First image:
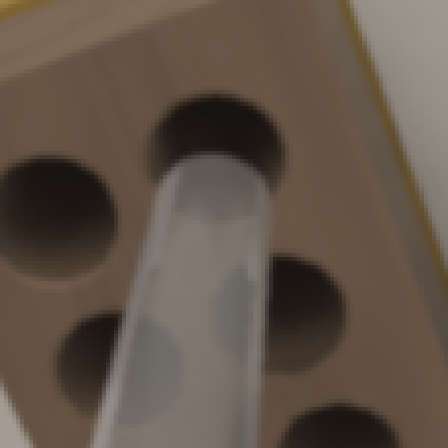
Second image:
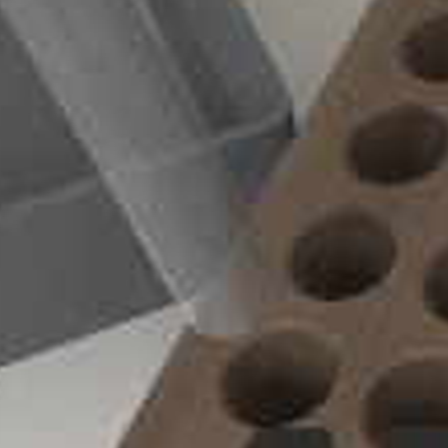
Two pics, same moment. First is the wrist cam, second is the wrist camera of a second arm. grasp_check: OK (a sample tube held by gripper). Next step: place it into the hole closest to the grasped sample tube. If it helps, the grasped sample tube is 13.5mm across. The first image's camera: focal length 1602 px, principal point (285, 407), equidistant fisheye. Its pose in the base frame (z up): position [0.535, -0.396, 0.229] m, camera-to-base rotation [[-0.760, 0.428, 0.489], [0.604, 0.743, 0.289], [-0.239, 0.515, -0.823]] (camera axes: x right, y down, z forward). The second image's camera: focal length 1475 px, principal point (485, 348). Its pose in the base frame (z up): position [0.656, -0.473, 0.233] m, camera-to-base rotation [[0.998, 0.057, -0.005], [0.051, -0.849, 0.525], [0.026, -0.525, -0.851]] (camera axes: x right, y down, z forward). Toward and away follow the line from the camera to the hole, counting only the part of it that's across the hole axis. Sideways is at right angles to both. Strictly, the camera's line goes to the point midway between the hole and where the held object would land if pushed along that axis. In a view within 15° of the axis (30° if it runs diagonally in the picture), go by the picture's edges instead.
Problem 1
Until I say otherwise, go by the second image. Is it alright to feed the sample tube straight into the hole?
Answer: Yes. It's lined up and straight, so push it straight in.
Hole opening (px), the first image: (216, 162)
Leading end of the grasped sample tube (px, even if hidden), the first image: (213, 206)
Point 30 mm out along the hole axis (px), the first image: (201, 248)
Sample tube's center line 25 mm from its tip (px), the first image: (200, 290)
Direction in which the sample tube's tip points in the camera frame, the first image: [0.01, -0.45, 0.89]
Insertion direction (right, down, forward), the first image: [0.01, -0.45, 0.89]
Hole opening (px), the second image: (278, 374)
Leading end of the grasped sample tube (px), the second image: (237, 302)
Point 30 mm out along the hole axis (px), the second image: (205, 240)
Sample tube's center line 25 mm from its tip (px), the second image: (168, 177)
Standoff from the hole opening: 16.6 mm
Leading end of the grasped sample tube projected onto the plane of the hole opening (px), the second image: (275, 372)
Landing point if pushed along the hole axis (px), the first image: (221, 162)
